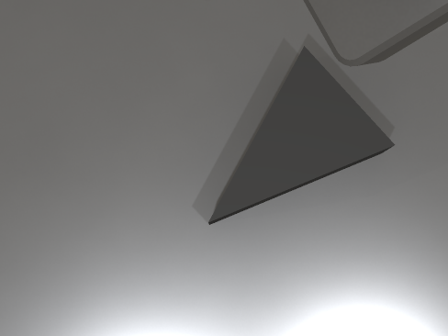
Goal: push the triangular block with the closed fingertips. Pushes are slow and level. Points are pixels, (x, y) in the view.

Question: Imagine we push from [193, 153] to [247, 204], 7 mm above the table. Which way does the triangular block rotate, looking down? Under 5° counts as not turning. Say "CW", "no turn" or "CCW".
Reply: CCW
